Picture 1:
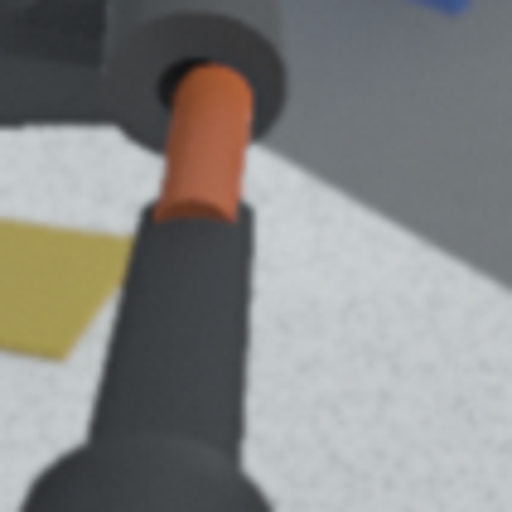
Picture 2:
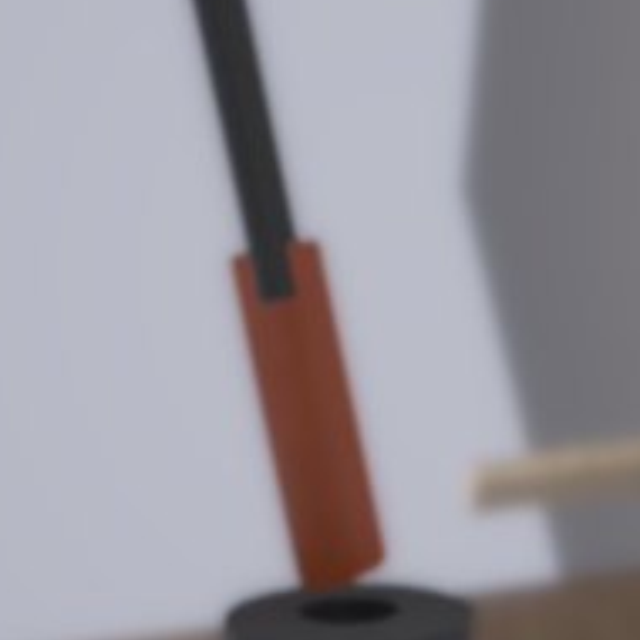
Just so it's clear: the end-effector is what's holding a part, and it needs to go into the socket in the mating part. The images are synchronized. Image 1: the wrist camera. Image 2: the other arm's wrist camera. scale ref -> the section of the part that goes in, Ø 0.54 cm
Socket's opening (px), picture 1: [194, 89]
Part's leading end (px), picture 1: [214, 98]
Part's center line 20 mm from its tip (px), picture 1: [192, 247]
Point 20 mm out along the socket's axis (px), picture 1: [197, 287]
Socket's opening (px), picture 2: [349, 610]
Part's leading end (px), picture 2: [343, 570]
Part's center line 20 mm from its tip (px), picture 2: [269, 230]
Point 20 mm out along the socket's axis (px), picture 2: [349, 254]
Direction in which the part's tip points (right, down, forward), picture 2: [0.21, 0.98, 0.01]
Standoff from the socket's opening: 1.9 mm
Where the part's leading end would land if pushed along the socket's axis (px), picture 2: [343, 603]
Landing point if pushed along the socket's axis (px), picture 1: [214, 83]
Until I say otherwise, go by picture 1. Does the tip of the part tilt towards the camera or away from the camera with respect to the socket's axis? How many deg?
12° away
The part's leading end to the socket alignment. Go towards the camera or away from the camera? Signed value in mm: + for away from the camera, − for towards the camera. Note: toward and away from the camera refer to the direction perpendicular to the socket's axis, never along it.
0.5
